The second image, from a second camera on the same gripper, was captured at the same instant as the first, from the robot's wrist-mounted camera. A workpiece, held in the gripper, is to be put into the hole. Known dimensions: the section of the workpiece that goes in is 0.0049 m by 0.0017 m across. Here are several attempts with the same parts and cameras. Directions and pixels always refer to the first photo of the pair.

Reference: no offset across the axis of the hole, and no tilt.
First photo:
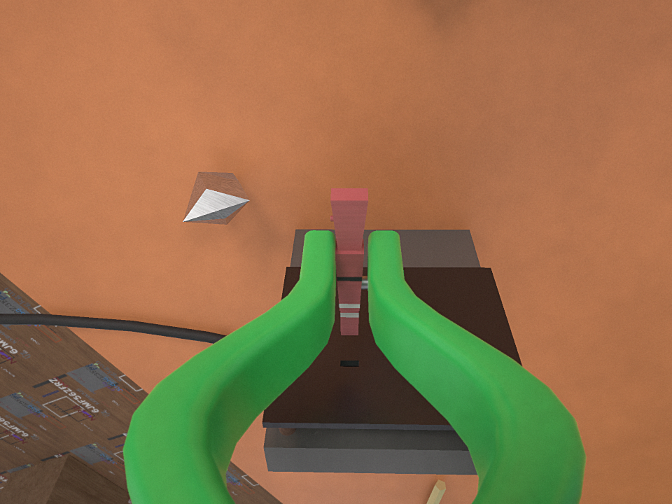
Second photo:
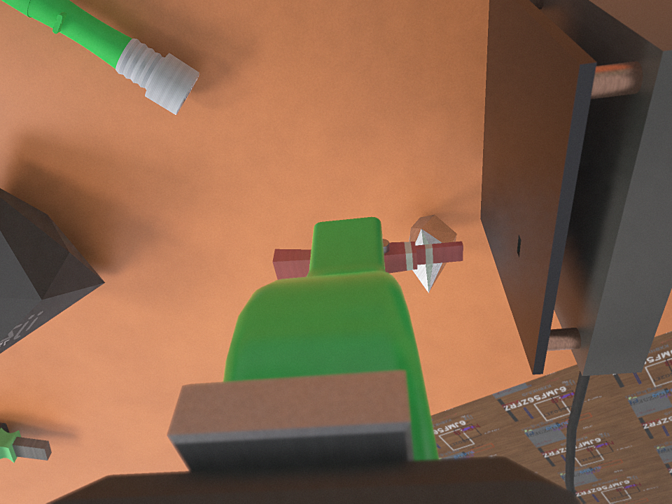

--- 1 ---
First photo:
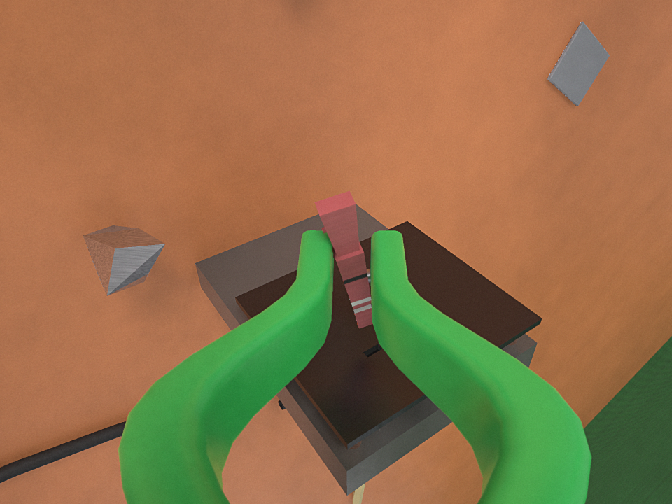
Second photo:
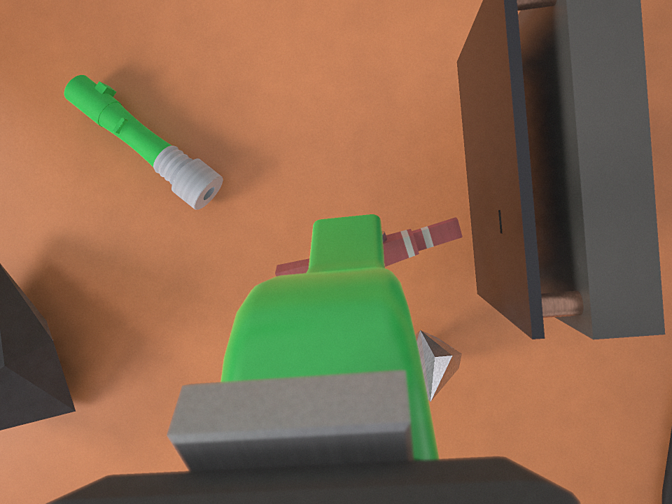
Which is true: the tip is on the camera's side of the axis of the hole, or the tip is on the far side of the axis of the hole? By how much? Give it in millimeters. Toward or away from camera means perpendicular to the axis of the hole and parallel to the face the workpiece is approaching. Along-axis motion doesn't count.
Far side, 2.0 mm
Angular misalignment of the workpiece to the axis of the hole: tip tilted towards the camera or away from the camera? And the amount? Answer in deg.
Away, 7.8°
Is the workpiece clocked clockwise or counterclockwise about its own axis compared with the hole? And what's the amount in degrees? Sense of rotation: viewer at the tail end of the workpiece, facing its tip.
Clockwise, 20.3°
